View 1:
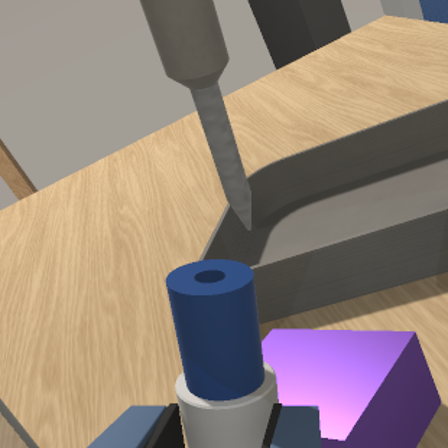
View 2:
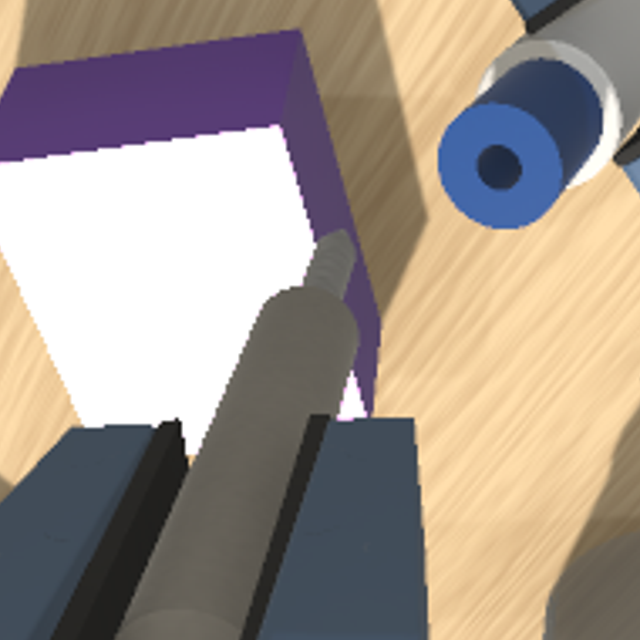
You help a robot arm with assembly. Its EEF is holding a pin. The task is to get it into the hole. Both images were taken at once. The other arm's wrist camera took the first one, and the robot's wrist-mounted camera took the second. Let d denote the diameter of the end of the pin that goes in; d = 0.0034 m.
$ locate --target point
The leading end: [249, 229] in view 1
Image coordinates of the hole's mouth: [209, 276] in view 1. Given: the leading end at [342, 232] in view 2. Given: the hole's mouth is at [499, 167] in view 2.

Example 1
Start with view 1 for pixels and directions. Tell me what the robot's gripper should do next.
Swing the pin's rear end 11° to the right and 10° away from the viewer, pivoting on its leading end. Move the pin 5.8 mm to the left and 14.2 mm toward the viewer. Then guide it straight in.
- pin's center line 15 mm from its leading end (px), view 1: [215, 122]
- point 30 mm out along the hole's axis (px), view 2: [365, 310]
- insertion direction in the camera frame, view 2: [0.24, -0.47, 0.85]
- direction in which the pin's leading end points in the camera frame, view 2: [-0.01, -0.48, 0.88]
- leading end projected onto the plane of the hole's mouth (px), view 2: [343, 231]
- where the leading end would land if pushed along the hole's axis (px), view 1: [249, 231]
